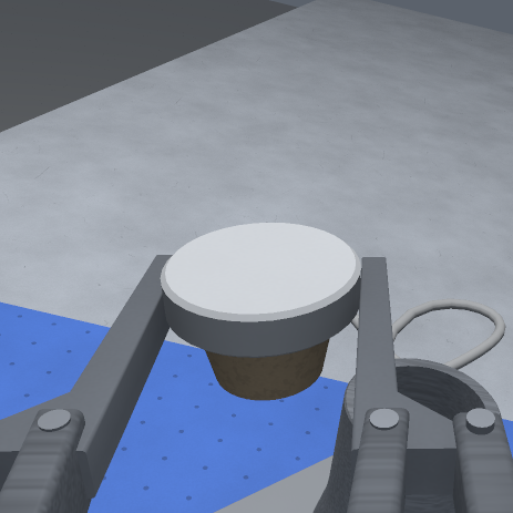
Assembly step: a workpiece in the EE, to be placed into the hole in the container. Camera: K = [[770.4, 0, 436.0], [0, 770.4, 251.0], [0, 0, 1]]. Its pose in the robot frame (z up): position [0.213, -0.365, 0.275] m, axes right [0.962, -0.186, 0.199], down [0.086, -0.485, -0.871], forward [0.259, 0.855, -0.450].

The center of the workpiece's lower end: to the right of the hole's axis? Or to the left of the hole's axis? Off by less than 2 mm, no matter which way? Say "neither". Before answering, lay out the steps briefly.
Leading end at (270, 366), hole at (424, 405)
Gap along the axis ≈ 3.6 mm
Pushed straight in, it lands at (268, 380)
Its miss has a component of 157.9 px to the left
Scale that way ≈ 4.51 px/mm
Offset = 157.9 / 4.51 = 35.0 mm
Answer: left
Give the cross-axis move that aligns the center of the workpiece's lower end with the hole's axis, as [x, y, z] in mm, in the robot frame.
[34.4, -6.8, 0.0]
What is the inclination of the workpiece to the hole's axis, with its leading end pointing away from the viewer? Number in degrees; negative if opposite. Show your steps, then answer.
Leading end at (270, 366)
20 mm back along its center line: (264, 288)
If it were straight, that would be at (279, 289)
The difference has a component of 1.0 px toward the viewer
At about 2.61 px/mm, that's 1.0 / 2.61 = 0.4 mm
Its top leans asin(0.4 / 20) = 1° that way, so its leading end points away from the viewer
Answer: 1
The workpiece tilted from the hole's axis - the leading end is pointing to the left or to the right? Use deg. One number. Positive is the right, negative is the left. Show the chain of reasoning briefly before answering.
Leading end at (270, 366)
20 mm back along its center line: (264, 288)
If it were straight, that would be at (279, 289)
The difference has a component of 15.1 px to the left
At about 4.9 px/mm, that's 15.1 / 4.9 = 3.1 mm
Its top leans asin(3.1 / 20) = 9° that way, so its leading end points to the right
Answer: 9
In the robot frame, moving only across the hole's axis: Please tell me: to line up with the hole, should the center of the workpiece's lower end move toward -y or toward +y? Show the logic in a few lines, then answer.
Move to the right ≈ 35.0 mm, along [0.98, -0.20, 0.00]
Move away from the viewer ≈ 0.3 mm, along [0.20, 0.98, 0.00]
y: 35.0 × -0.2 + 0.3 × 0.98 = -6.7 mm
Answer: -y
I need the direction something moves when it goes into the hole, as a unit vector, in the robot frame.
[0.00, 0.00, -1.00]
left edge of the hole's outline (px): (360, 394)
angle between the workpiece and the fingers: 90°
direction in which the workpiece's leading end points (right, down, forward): [-0.05, 0.88, 0.47]
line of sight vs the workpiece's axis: 54°
